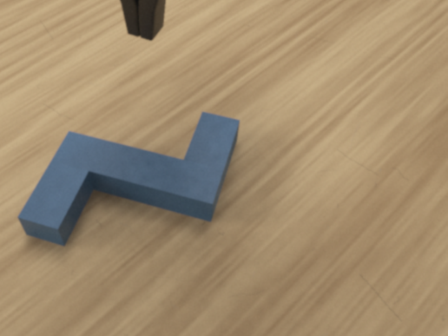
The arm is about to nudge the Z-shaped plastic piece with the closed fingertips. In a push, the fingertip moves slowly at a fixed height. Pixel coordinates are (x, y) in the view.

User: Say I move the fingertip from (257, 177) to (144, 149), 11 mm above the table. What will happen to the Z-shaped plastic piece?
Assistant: It slides, and turns counterclockwise by about 15° (seen from above).
